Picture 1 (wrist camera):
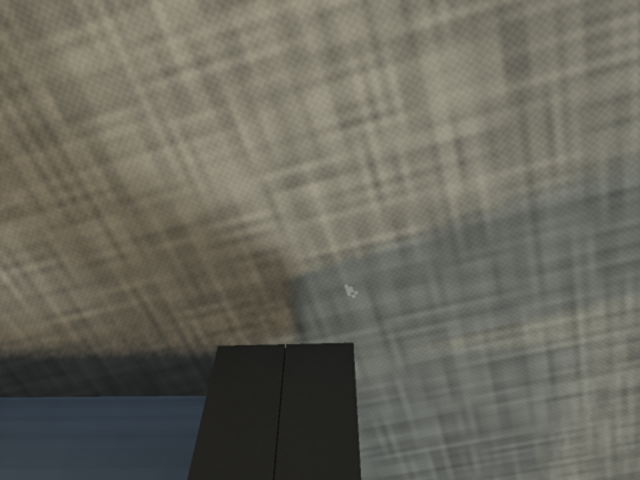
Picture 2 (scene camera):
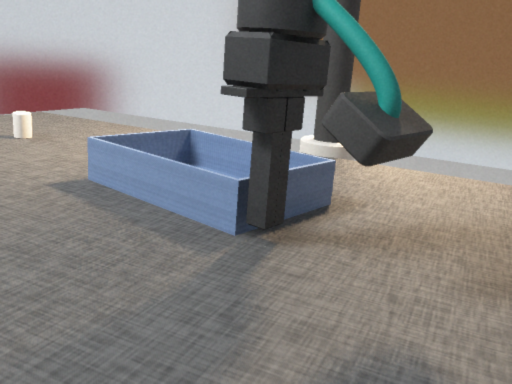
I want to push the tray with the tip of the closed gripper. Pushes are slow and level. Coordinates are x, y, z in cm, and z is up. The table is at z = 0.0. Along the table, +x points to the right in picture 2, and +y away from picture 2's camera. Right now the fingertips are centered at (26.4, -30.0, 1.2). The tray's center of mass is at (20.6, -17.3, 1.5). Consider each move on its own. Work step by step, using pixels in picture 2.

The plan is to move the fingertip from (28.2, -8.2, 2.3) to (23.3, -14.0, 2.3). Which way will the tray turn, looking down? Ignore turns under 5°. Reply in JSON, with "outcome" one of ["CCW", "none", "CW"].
Center of mass: (207, 178)
Path: (277, 158) to (235, 165)
Looking along the push, its line passes 0.1 cm right of the center of mass.
That leaves almost no lever to turn it.
Answer: {"outcome": "none"}

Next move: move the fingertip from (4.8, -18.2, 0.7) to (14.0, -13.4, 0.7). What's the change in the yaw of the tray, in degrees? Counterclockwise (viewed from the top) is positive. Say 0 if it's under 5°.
Center of mass: (207, 178)
Path: (52, 176) to (151, 172)
Looking along the push, its line passes 6.5 cm left of the center of mass.
Pushing on the left turns it clockwise.
Answer: -25

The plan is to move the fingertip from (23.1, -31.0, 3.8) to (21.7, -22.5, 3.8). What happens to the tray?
Center of mass: (207, 178)
Path: (224, 193) to (214, 167)
Looking along the push, its line passes 0.1 cm right of the center of mass.
The fingertip meets that side 50° from head-on, so it slides along it, and the force ends up right of the center of mass.
That turns it counterclockwise.
Answer: It slides, and turns counterclockwise by about 15° (seen from above).

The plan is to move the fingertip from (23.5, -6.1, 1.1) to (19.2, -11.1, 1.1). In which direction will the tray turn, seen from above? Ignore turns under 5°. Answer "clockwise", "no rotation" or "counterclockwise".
Center of mass: (207, 178)
Path: (238, 161) to (200, 167)
Looking along the push, its line passes 5.0 cm right of the center of mass.
Pushing on the right turns it counterclockwise.
Answer: counterclockwise

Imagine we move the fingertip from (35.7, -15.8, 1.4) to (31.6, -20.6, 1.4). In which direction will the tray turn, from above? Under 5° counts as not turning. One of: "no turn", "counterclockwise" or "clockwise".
Center of mass: (207, 178)
Path: (347, 185) to (315, 194)
Looking along the push, its line passes 10.5 cm left of the center of mass.
Pushing on the left turns it clockwise.
Answer: clockwise

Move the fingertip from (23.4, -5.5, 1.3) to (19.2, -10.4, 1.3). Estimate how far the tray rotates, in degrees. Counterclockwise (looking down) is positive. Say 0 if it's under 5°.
Center of mass: (207, 178)
Path: (237, 158) to (200, 164)
Looking along the push, its line passes 5.5 cm right of the center of mass.
Pushing on the right turns it counterclockwise.
Answer: 13
